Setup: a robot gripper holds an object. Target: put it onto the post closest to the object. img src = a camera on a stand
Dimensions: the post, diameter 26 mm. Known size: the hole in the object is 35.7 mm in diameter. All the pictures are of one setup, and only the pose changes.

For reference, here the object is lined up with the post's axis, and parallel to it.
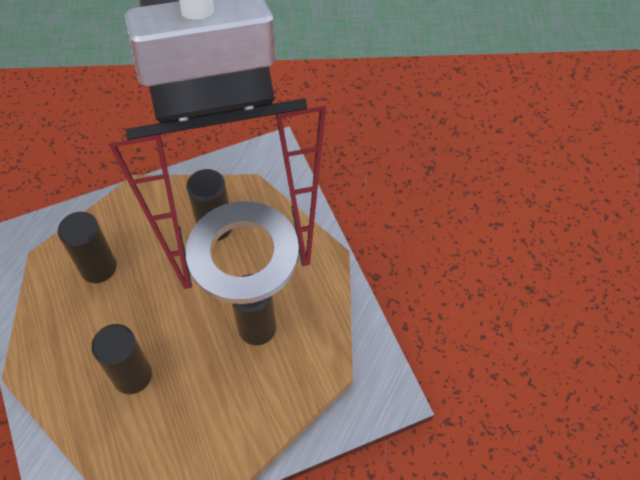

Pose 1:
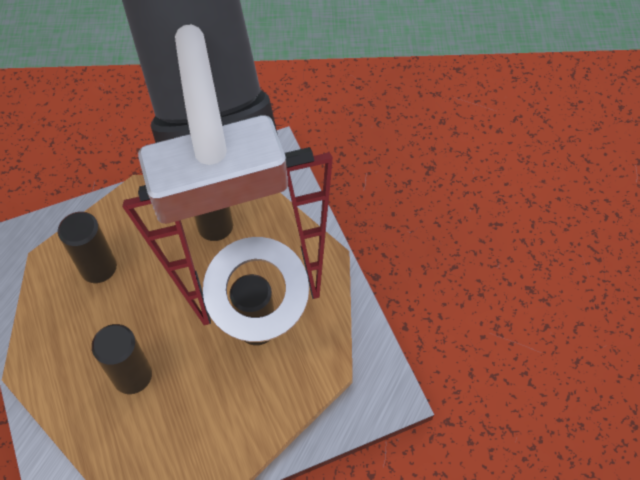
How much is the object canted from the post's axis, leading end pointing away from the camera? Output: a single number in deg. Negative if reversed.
16.1
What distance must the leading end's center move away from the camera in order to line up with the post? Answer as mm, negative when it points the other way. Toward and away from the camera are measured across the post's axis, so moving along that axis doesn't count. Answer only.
5
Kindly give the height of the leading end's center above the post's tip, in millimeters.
11 mm

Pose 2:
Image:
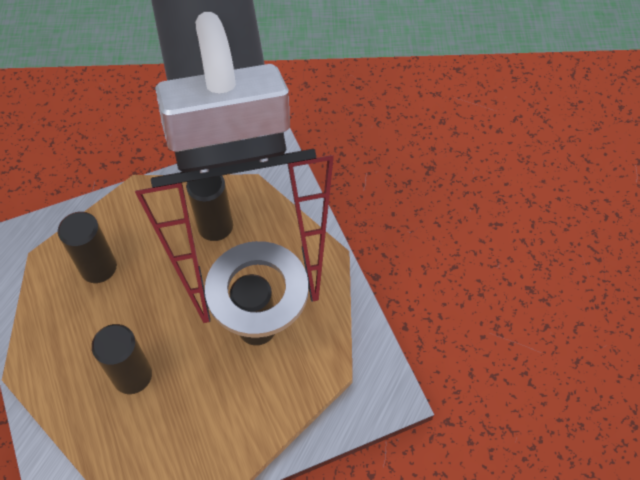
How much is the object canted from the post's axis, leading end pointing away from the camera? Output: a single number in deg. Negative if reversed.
0.0
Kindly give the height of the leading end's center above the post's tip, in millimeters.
1 mm

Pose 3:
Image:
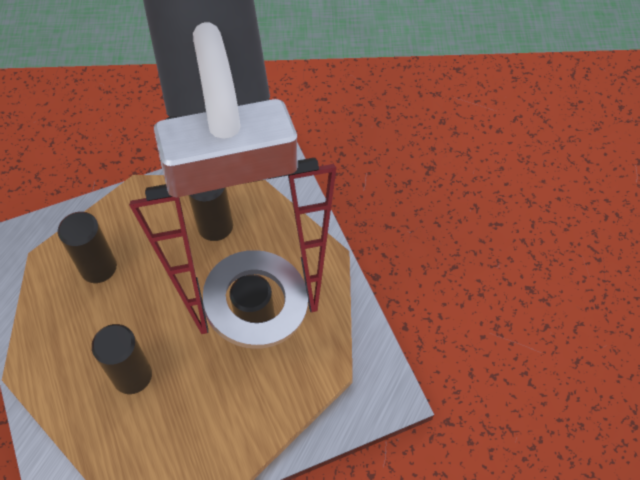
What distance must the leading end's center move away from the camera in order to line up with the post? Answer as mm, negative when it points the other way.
10
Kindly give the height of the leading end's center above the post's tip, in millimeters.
6 mm

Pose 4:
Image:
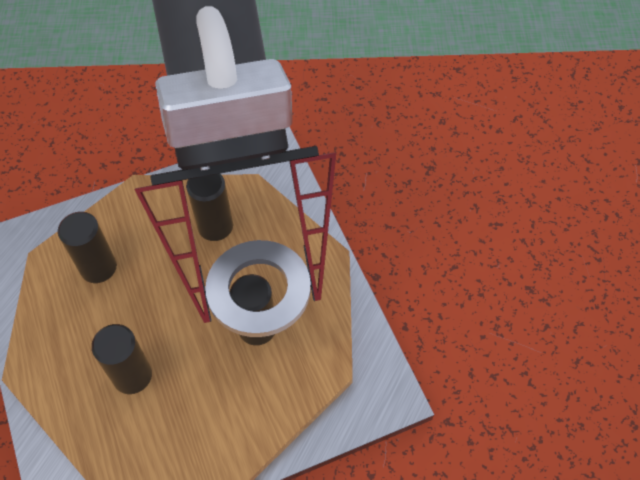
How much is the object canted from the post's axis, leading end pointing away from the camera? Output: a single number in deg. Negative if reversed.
-1.0
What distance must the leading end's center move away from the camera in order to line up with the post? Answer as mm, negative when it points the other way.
4
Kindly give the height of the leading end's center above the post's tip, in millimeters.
8 mm

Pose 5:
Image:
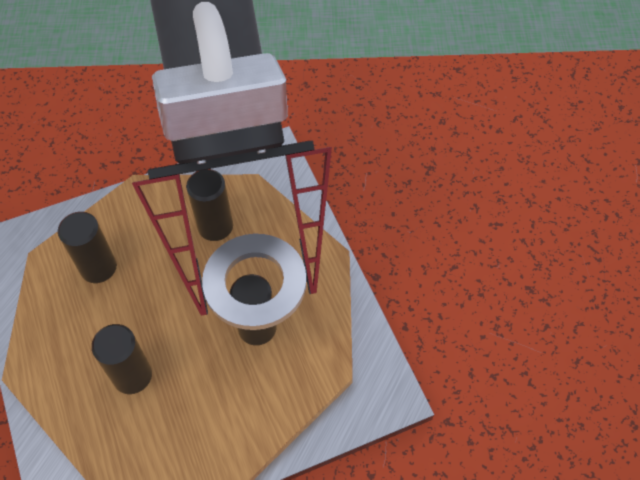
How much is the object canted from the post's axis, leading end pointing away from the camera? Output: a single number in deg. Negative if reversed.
0.0
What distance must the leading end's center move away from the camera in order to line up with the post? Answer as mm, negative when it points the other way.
-2
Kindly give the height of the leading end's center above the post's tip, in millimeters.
6 mm

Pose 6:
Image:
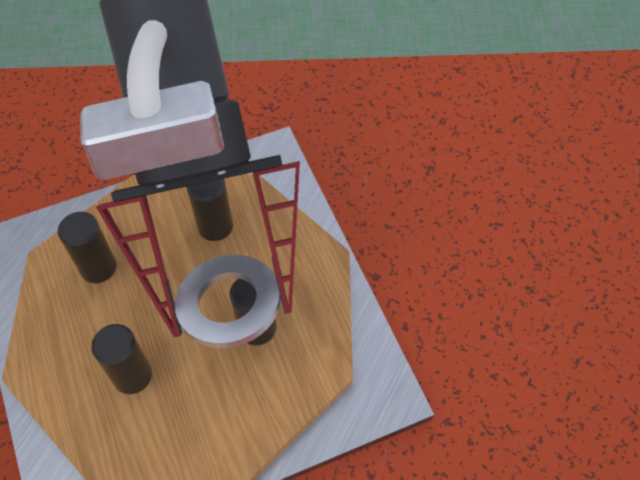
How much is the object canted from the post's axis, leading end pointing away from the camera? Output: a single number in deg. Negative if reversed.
-9.1
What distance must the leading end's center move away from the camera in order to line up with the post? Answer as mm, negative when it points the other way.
9
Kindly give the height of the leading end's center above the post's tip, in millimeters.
9 mm

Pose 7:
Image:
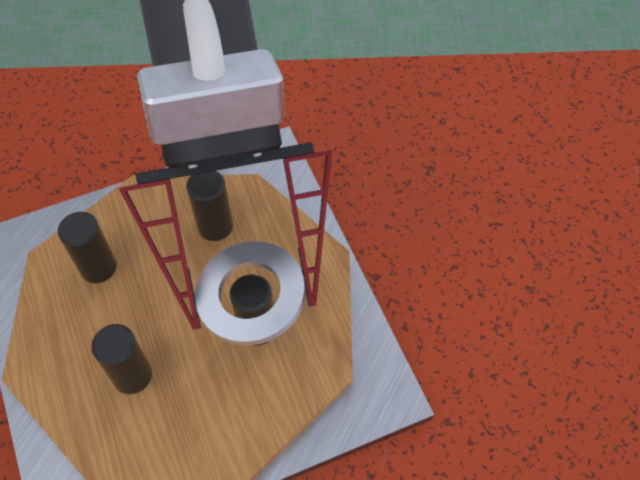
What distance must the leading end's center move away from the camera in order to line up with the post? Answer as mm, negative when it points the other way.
17
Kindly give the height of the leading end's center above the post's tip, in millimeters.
29 mm
